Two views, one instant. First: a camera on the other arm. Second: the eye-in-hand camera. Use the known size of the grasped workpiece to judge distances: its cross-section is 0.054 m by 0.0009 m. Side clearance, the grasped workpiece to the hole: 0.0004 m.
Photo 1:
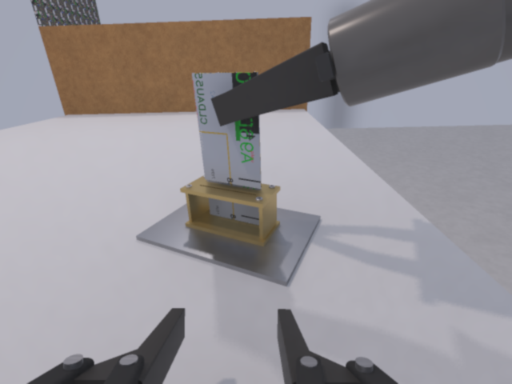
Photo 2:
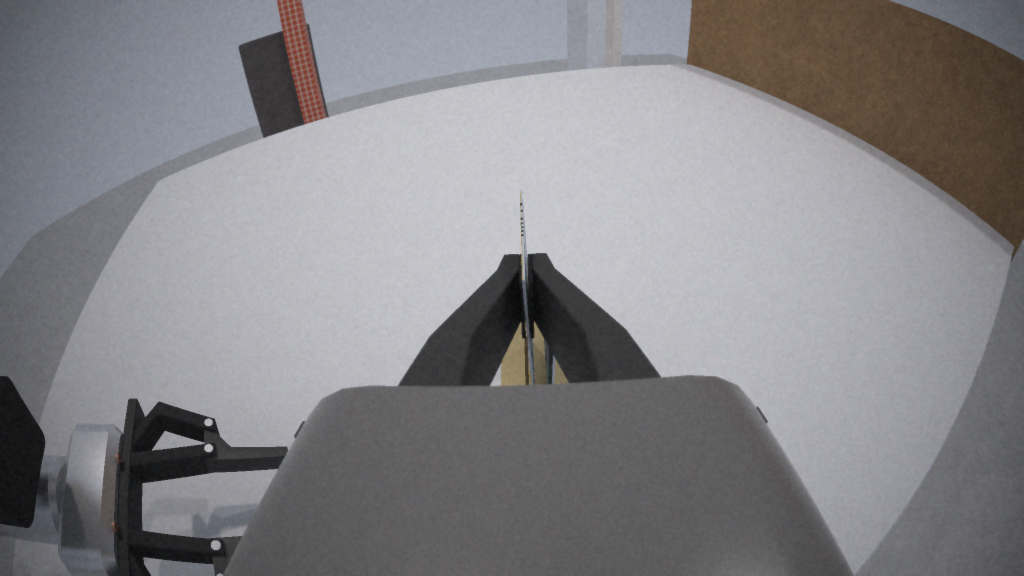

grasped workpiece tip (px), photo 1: [231, 183]
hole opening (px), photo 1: [226, 189]
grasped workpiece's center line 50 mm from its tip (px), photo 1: [227, 123]
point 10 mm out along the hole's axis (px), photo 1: [225, 178]
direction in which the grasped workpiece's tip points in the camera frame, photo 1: [0.04, 0.90, 0.43]
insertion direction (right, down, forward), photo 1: [0.03, 0.92, 0.40]
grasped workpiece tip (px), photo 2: [533, 378]
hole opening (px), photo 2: [527, 377]
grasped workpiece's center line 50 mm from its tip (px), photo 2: [528, 303]
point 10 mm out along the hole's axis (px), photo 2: [526, 365]
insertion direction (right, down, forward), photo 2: [0.05, 0.75, 0.66]
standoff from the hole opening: 5 mm
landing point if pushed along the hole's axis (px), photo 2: [533, 383]
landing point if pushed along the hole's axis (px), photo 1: [232, 189]

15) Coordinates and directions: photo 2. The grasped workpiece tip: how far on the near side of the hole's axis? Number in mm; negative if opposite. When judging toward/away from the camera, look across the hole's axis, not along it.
+4

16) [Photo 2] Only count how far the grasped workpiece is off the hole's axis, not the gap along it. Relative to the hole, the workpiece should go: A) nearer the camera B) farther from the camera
B

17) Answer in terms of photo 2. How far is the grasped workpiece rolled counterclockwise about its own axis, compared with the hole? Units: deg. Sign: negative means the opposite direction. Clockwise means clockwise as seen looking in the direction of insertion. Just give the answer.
0

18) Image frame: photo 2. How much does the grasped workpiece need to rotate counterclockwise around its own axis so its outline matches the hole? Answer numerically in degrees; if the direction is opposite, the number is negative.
0

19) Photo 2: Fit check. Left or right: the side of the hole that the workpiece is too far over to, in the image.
Right

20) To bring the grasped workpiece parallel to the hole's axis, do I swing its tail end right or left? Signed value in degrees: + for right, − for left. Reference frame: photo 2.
+2

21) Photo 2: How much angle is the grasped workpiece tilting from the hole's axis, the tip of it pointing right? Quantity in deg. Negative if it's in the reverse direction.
+2
